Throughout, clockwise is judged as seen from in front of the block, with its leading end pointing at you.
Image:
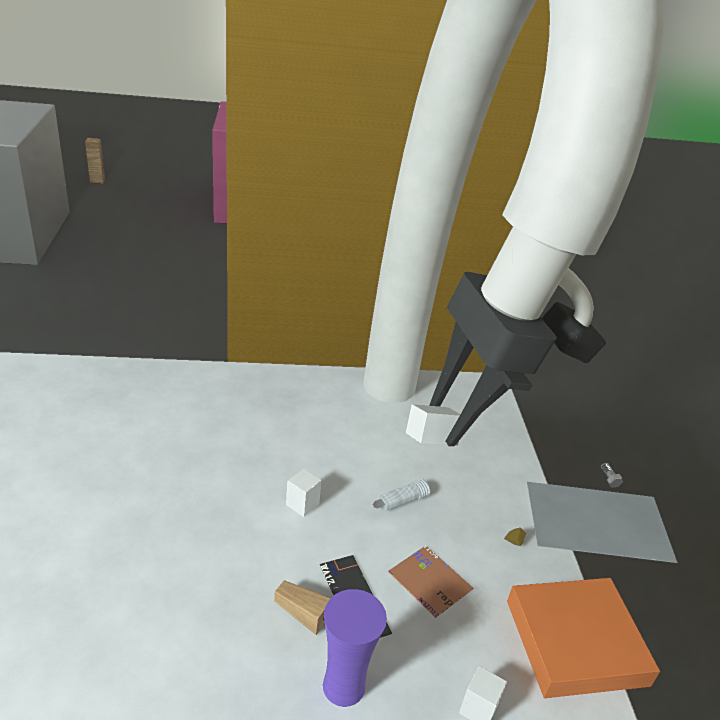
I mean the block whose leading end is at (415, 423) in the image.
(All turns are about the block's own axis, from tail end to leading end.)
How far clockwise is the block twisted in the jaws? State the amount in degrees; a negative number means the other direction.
-25
